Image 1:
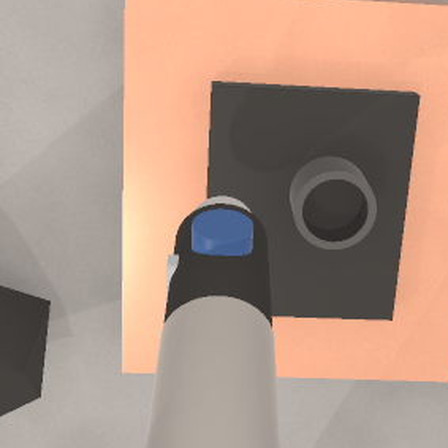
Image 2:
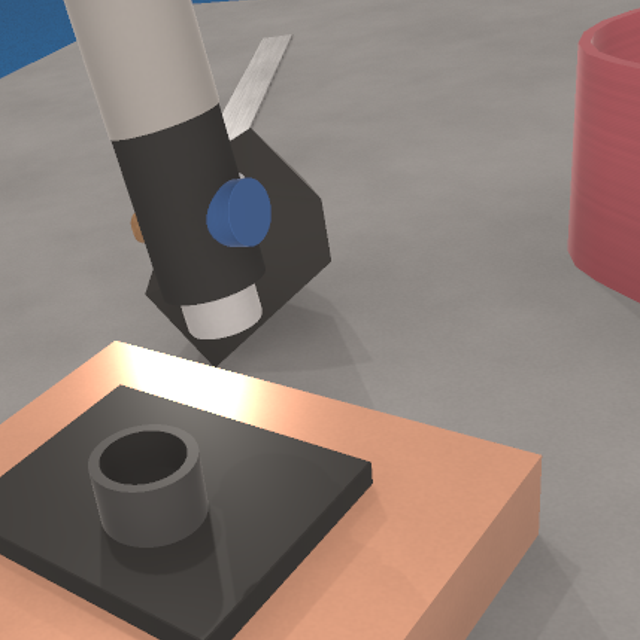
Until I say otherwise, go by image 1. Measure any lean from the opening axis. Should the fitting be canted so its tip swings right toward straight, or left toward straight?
Left

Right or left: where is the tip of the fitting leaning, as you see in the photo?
right

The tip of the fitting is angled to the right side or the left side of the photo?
It is angled to the right side.

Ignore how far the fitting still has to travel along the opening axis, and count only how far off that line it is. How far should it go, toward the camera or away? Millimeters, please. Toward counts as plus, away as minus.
-7.0 mm

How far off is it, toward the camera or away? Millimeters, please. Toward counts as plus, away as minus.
+7.0 mm

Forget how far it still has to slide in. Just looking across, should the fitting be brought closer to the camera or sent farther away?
farther away

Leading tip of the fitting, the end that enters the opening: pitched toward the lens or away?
Toward the lens

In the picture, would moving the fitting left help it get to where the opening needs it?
No
